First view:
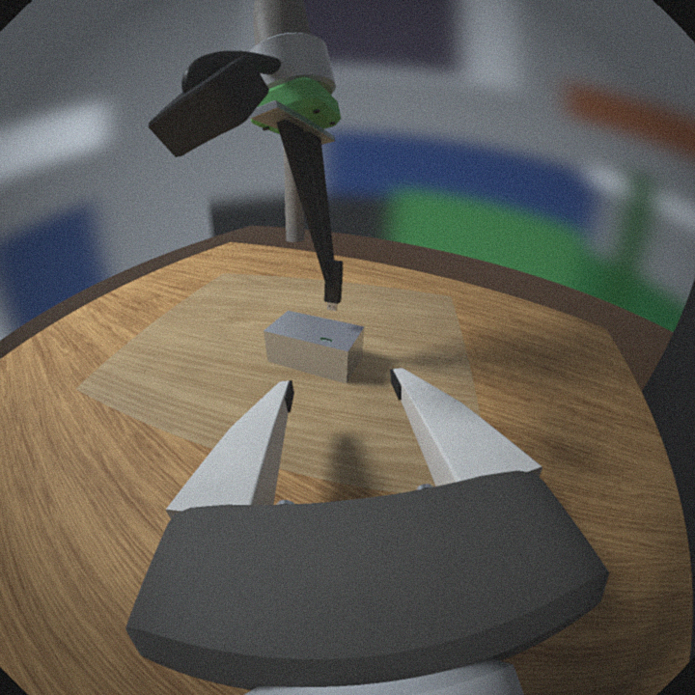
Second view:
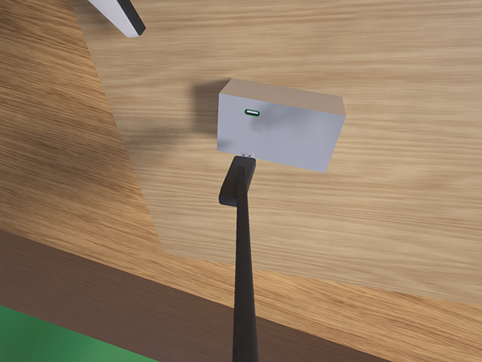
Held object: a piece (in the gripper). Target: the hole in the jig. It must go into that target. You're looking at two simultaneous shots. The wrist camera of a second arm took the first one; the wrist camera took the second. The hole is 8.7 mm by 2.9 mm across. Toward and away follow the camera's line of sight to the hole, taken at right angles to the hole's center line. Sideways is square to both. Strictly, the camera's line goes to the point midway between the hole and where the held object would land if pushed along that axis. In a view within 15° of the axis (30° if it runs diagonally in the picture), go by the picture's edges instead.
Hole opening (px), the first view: (326, 339)
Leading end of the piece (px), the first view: (332, 309)
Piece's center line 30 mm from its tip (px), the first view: (334, 273)
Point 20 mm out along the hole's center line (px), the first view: (326, 316)
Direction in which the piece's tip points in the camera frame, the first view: [-0.06, 0.87, 0.49]
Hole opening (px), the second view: (252, 112)
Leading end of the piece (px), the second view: (247, 153)
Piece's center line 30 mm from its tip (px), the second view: (235, 188)
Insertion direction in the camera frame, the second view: [0.23, -0.59, 0.77]
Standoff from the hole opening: 16.6 mm
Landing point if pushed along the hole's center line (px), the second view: (253, 140)
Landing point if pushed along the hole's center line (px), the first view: (331, 327)
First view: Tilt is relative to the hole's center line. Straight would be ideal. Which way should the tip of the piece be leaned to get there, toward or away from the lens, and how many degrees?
Away from the lens, 5°
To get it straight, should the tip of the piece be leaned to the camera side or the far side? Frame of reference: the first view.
Lean it 5° to the far side.
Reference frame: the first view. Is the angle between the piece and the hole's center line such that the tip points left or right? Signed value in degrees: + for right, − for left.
-2
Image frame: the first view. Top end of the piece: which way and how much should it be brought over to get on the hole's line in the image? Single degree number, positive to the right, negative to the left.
-2°
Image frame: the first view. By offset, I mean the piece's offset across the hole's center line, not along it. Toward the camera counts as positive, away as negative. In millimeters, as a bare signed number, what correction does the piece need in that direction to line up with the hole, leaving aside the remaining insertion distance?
18.2
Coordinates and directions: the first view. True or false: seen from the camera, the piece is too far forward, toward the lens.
False
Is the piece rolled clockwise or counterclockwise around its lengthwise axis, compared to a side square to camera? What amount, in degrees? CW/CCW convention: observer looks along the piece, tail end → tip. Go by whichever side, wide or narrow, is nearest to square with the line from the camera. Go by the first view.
Unclear from this view: probably between 23° clockwise and 18° counterclockwise. A closer look or another angle would help.
